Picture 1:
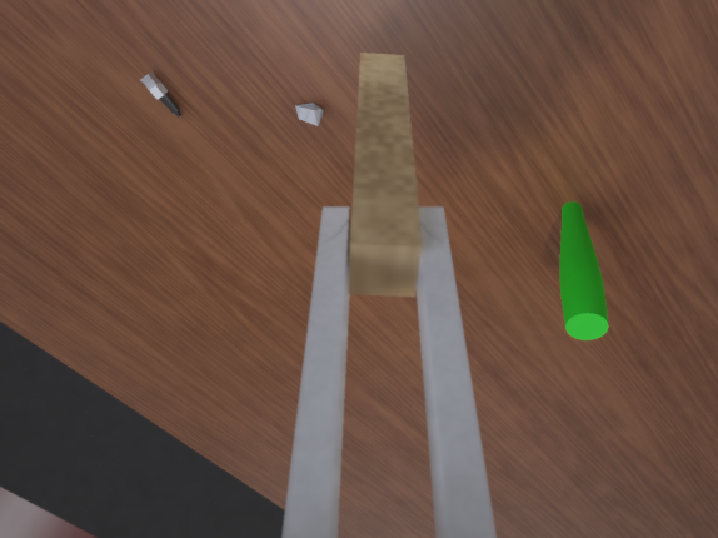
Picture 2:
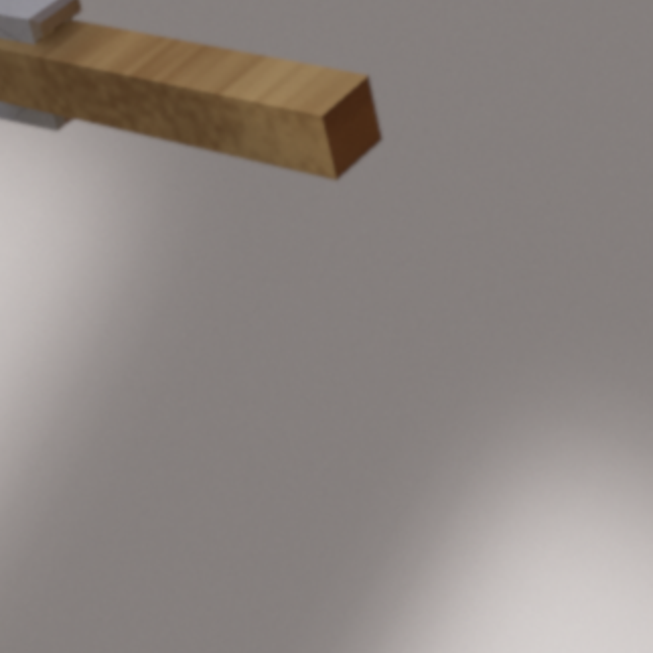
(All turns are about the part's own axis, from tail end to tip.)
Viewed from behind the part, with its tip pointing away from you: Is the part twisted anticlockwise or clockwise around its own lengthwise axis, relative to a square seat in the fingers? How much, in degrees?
4° clockwise
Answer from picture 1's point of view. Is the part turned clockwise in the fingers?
Yes
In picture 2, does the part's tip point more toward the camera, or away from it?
Toward
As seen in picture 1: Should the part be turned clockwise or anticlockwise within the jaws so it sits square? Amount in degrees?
4° anticlockwise
